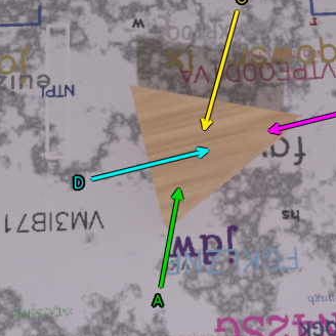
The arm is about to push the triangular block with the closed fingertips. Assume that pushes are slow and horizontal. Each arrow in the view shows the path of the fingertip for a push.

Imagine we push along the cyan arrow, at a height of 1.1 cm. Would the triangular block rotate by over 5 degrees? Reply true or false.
false
